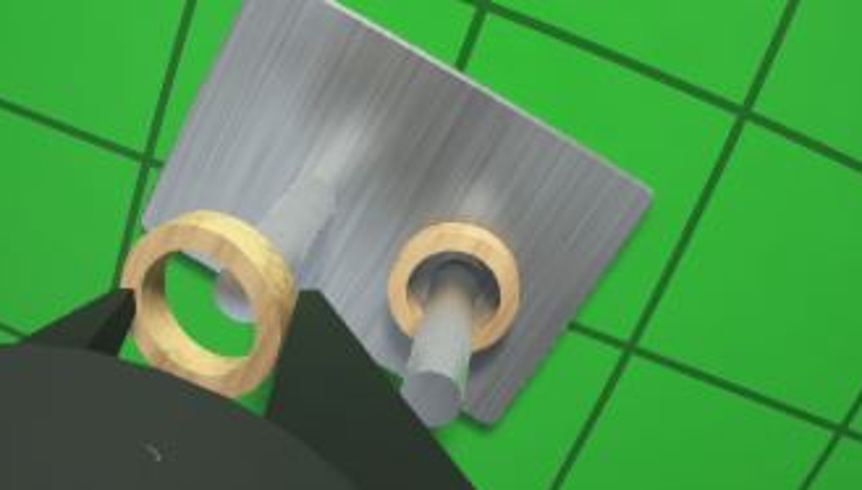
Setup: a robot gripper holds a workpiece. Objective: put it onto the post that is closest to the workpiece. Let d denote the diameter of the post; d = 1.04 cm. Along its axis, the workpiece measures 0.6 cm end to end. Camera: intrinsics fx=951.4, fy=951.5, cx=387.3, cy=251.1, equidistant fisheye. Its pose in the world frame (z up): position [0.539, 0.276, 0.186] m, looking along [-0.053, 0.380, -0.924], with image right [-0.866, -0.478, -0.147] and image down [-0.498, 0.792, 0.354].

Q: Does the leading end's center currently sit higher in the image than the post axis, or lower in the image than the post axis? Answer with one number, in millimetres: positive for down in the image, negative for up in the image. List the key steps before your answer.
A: Leading end at (219, 297), post at (243, 293)
Gap along the axis ≈ 12.3 mm
Pushed straight on, it lands at (242, 266)
Its miss has a component of 26.6 px up in the image
Scale that way ≈ 5.83 px/mm
Offset = 26.6 / 5.83 = 4.6 mm
So: -4.6
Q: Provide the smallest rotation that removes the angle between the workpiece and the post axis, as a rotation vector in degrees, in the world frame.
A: [5, -12, 0]
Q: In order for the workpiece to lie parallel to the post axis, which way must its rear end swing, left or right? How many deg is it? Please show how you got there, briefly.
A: Leading end at (219, 297)
10 mm back along its center line: (182, 323)
If it were straight, that would be at (197, 326)
The difference has a component of 15.1 px left
At about 6.81 px/mm, that's 15.1 / 6.81 = 2.2 mm
Its rear end leans asin(2.2 / 10) = 13° that way, so its leading end points right
So: 13 deg right
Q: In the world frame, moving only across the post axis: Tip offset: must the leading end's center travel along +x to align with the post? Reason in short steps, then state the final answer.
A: Move right ≈ -0.1 mm, along [-0.88, -0.48, 0.00]
Move down in the image ≈ 4.6 mm, along [-0.48, 0.88, 0.00]
x: -0.1 × -0.88 + 4.6 × -0.48 = -2.1 mm
So: No
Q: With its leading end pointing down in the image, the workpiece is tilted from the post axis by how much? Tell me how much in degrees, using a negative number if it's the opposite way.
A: 1
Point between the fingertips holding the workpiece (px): (216, 300)
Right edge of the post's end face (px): (274, 295)
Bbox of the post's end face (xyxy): [213, 263, 274, 322]
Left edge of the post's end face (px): (213, 291)
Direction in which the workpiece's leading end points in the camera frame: [0.36, -0.32, 0.88]
